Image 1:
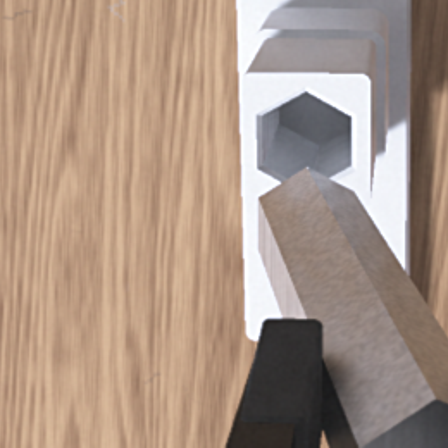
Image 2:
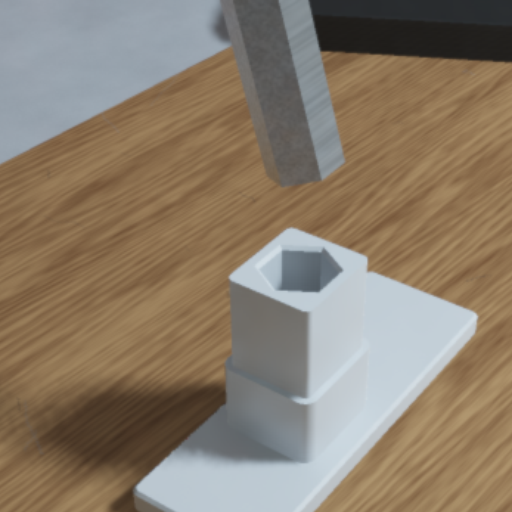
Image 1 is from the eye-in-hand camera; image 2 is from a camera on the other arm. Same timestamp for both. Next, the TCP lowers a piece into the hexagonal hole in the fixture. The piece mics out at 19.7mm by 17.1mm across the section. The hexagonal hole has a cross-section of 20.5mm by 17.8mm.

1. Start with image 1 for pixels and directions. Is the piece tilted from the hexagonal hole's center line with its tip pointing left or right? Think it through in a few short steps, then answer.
Tip at (306, 220)
50 mm back along its center line: (370, 351)
If it were straight, that would be at (269, 364)
The difference has a component of 94.2 px right
At about 7.35 px/mm, that's 94.2 / 7.35 = 12.8 mm
Its tail end leans asin(12.8 / 50) = 15° that way, so its tip points left
So: left
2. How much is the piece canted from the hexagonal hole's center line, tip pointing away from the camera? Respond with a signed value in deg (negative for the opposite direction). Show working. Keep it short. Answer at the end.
Tip at (306, 220)
50 mm back along its center line: (370, 351)
If it were straight, that would be at (269, 364)
The difference has a component of 30.5 px closer to the camera
At about 6.69 px/mm, that's 30.5 / 6.69 = 4.6 mm
Its tail end leans asin(4.6 / 50) = 5° that way, so its tip points farther from the camera
So: +5
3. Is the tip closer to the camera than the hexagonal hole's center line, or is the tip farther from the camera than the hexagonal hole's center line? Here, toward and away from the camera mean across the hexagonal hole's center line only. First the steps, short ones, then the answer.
Image 1: tip at (306, 220), hexagonal hole at (306, 142)
Image 2: tip at (305, 169), hexagonal hole at (298, 268)
Let g be the gap along the axis, d the offset away from image 1's camera, and s the offset to the right in image 1
s ≈ 3.8 mm
In image 1 it looks 13.1 mm out along the axis: 0.34 g + 0.94 d - 0.02 s = 13.1
In image 2 it looks 24.0 mm out along the axis: 0.81 g + 0.38 d + 0.45 s = 24.0
Solving: g = 25.2 mm, d = 4.9 mm
So: farther
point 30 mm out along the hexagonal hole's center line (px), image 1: (289, 199)
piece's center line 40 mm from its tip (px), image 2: (265, 8)
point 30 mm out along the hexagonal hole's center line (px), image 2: (300, 165)
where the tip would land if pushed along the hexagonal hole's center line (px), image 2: (304, 253)
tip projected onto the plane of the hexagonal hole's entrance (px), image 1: (318, 170)
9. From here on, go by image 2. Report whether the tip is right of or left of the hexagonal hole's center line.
right
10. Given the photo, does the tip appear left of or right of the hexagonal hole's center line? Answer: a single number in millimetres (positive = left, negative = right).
-1.3
